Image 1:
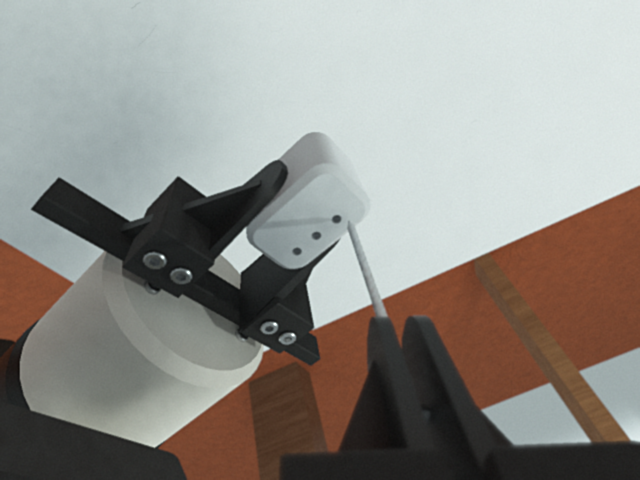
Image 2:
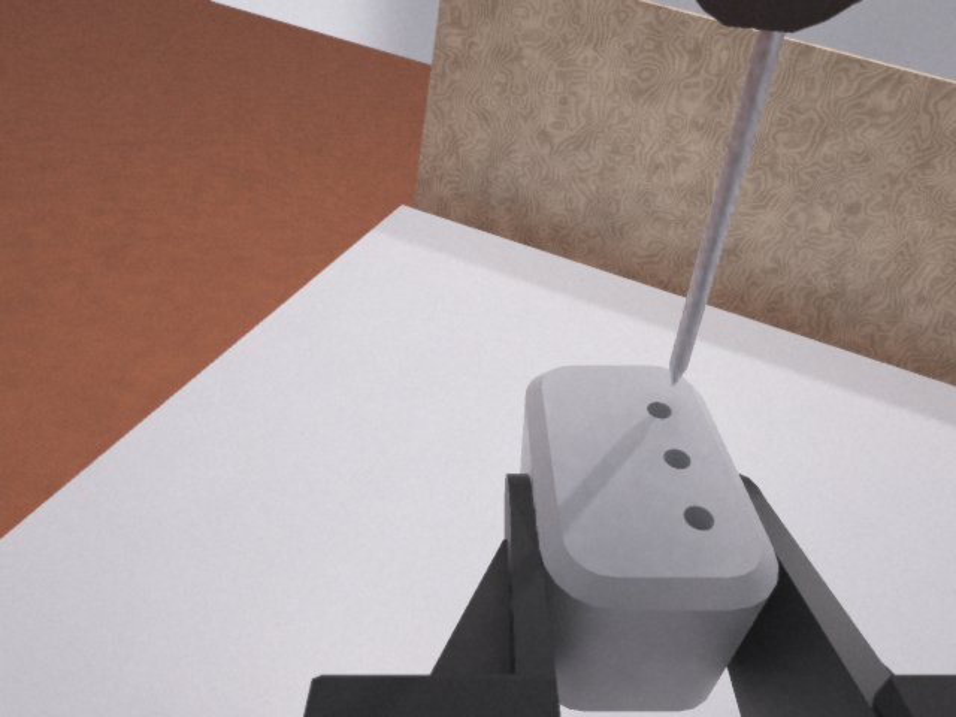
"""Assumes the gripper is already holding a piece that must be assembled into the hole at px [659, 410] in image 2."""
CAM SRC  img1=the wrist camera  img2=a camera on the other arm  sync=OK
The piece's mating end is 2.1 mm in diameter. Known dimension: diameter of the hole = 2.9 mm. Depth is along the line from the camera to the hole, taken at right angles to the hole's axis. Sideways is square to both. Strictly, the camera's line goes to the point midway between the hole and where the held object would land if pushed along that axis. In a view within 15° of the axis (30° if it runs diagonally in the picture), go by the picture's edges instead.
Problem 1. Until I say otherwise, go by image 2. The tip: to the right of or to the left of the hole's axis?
right

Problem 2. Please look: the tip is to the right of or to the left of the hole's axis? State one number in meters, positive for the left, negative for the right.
-0.0007

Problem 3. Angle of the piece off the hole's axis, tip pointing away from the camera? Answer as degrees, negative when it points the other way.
0.0

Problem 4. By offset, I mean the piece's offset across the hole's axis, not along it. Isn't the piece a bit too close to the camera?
No

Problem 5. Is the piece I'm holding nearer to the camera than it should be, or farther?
It's farther than it should be.
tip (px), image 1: x=348, y=220
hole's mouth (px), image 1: x=336, y=219
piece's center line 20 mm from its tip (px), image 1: x=365, y=268
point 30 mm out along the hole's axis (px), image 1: x=359, y=296
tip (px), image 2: x=672, y=386
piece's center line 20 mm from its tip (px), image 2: x=715, y=230
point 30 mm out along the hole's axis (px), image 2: x=729, y=151
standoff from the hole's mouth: 0.0016 m
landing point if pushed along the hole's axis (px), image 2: x=669, y=396
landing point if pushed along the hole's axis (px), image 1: x=347, y=217
